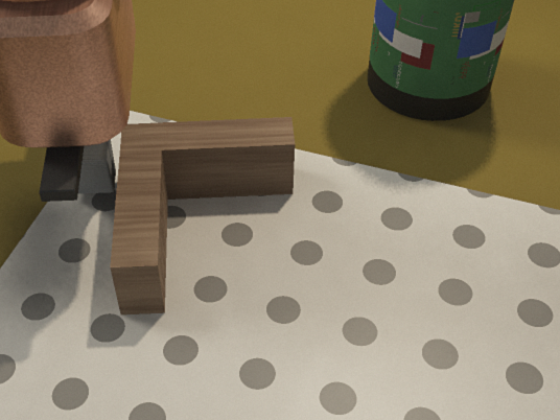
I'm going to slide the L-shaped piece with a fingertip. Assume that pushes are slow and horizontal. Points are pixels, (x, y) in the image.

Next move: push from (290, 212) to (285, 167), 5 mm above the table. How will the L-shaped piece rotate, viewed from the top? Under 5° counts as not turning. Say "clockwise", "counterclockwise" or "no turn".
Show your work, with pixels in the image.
In the image, it goes mostly up.
The center of mass is at (179, 190). Projected to the push's height, it's at (181, 207).
The push's line passes right of the center of mass.
Pushing up, right of the center of mass, turns it counterclockwise.
Answer: counterclockwise
